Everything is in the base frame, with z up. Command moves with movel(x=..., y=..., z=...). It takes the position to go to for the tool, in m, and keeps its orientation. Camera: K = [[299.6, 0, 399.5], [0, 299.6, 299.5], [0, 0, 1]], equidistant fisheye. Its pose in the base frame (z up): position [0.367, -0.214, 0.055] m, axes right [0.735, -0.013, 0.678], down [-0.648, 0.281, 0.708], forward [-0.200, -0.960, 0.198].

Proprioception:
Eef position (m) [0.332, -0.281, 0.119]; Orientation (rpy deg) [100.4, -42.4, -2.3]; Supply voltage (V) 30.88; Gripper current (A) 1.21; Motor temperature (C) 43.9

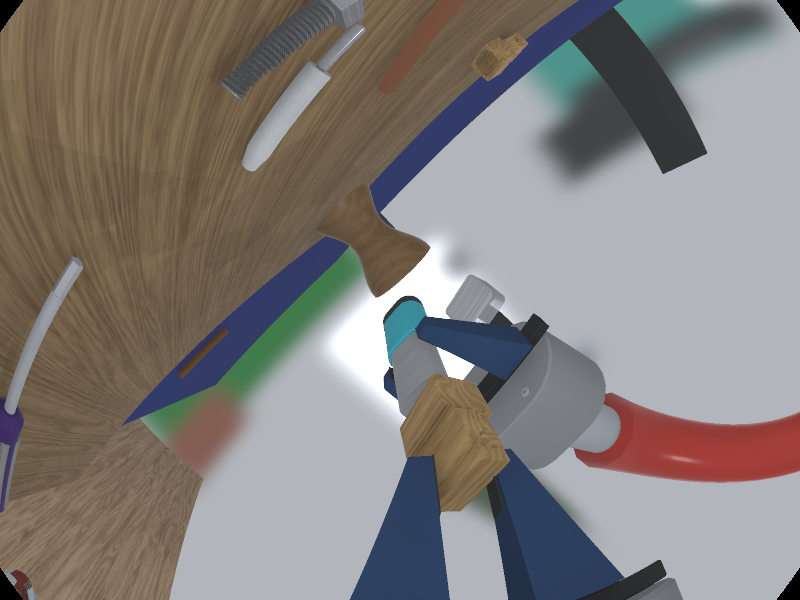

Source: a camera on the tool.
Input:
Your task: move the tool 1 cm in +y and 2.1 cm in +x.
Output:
movel(x=0.353, y=-0.271, z=0.119)
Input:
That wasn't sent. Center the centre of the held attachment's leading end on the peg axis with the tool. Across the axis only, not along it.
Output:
movel(x=0.327, y=-0.281, z=0.121)
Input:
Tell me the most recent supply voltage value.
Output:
30.88 V
